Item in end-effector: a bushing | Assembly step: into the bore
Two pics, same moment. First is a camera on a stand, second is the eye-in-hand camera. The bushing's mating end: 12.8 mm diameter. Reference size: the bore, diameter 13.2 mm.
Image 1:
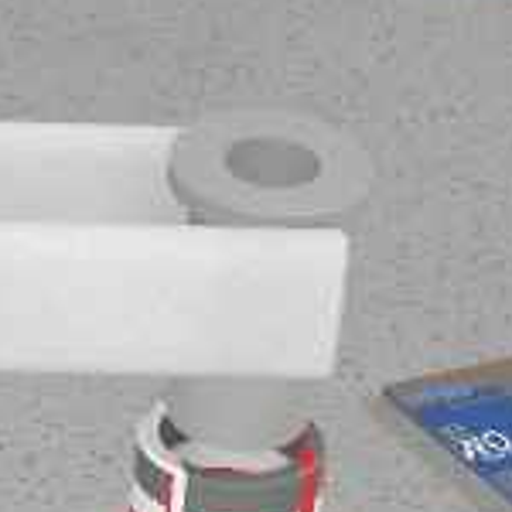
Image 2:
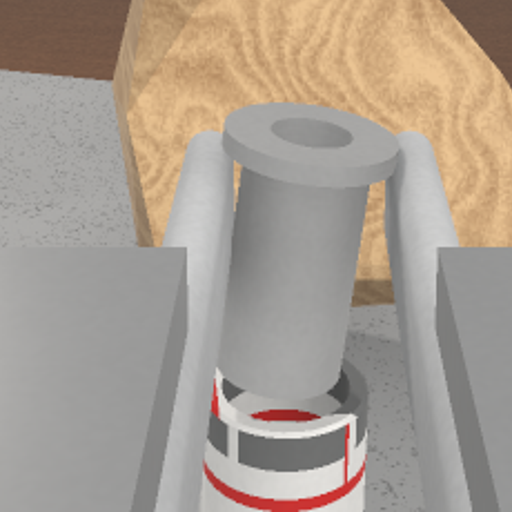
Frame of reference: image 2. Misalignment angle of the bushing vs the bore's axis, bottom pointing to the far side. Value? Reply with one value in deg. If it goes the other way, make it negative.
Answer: -1

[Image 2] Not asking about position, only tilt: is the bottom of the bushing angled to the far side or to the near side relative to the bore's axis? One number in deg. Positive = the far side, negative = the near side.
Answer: -1

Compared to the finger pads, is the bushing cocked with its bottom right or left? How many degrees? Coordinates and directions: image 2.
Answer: left, 8°

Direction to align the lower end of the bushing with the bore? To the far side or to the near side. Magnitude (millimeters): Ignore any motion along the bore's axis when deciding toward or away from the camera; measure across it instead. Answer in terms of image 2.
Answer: near side, 0.3 mm

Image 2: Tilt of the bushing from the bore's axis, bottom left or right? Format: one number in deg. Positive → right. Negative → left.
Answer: -6

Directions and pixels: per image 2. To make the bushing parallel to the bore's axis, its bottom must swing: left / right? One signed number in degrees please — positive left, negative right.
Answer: -6
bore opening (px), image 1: [232, 435]
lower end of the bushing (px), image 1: [236, 409]
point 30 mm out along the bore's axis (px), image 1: [264, 121]
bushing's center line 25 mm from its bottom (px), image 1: [271, 164]
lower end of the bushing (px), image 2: [277, 364]
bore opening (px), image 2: [286, 384]
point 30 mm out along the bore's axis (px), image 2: [293, 107]
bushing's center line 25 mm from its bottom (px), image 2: [311, 134]
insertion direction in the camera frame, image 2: [-0.03, 0.97, 0.23]
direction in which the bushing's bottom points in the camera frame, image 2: [-0.14, 0.97, 0.21]
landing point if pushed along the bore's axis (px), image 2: [277, 383]
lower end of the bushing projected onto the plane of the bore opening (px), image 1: [234, 430]

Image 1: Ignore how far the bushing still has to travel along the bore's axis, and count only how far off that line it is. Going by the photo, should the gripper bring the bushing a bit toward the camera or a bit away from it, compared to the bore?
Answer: A bit toward the camera, 0.9 mm.
